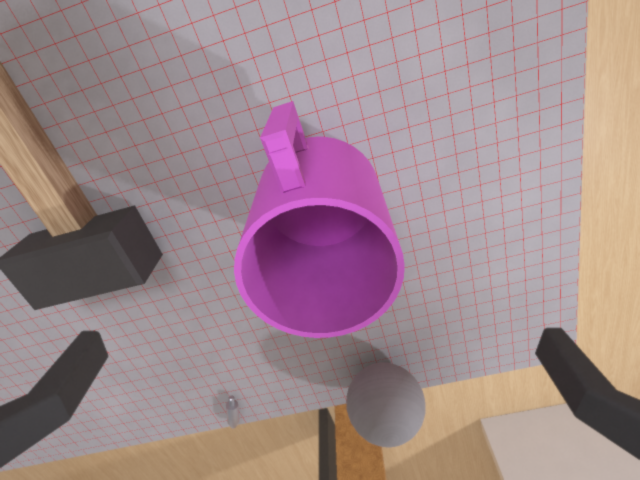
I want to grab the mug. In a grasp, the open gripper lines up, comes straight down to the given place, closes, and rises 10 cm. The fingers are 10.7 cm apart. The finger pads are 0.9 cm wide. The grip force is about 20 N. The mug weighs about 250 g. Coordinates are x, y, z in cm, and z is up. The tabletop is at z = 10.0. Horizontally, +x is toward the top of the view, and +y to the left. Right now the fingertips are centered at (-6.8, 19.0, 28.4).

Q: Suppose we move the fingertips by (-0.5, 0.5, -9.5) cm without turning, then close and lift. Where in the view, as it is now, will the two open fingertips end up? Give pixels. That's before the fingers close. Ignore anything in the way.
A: (193, 200) and (427, 199)

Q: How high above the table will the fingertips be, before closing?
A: 9.0 cm

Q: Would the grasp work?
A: No.

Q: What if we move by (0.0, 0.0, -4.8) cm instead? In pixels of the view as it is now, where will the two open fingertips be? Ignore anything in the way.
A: (167, 244) and (474, 242)

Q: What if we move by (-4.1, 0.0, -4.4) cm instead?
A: (184, 338) and (457, 336)

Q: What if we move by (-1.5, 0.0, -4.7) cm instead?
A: (175, 280) and (466, 278)

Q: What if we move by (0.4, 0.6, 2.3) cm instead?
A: (9, 419) and (569, 415)
